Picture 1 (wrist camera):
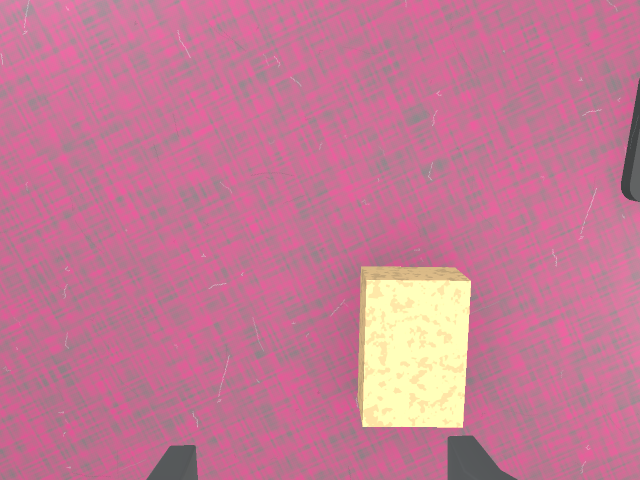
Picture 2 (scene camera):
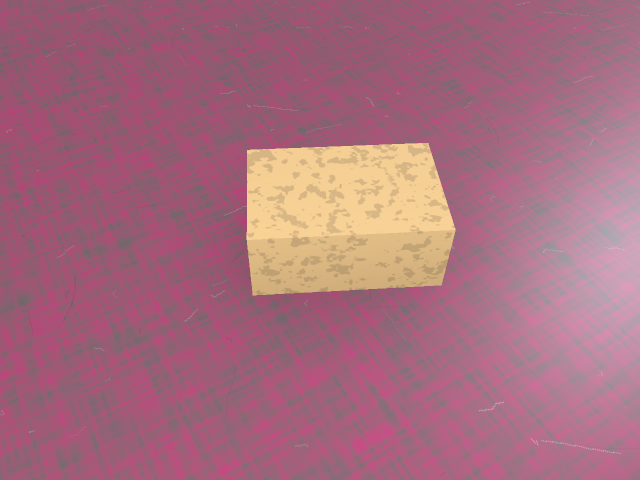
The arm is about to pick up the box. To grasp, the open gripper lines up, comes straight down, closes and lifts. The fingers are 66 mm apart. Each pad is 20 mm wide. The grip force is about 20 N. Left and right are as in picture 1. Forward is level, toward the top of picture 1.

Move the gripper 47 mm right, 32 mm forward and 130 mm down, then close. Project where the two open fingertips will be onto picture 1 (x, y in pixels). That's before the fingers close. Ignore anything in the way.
[346, 264] and [483, 260]

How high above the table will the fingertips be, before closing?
10 mm

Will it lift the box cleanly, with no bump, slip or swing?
Yes.
